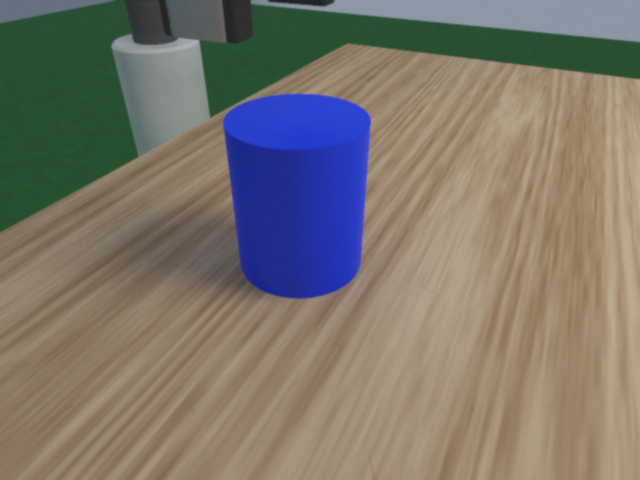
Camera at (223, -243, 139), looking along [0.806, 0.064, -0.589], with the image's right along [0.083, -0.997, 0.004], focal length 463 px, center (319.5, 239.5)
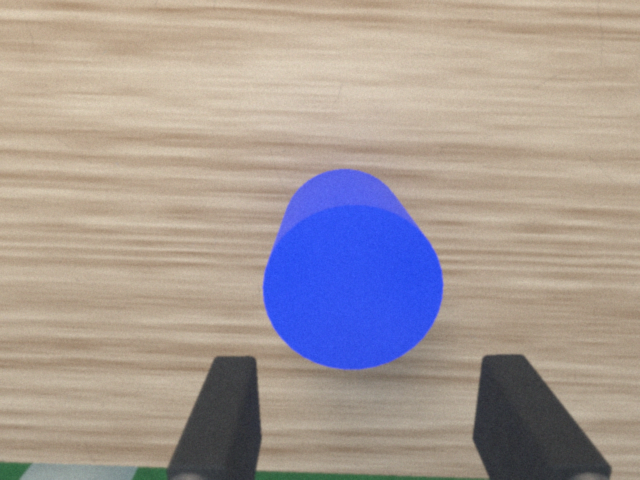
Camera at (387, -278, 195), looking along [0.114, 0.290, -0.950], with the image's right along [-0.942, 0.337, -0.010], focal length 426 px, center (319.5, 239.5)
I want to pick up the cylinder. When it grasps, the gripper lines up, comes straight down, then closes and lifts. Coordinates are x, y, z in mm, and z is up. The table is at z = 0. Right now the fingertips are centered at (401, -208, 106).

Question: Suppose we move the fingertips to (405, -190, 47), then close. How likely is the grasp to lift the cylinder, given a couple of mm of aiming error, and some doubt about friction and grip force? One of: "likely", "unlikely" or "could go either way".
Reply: could go either way

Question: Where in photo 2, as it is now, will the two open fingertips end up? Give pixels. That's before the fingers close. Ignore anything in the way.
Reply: (287, 338) and (424, 337)

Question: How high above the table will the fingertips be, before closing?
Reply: 47 mm

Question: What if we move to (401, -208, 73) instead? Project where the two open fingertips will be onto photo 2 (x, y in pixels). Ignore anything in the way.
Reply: (274, 331) and (441, 330)
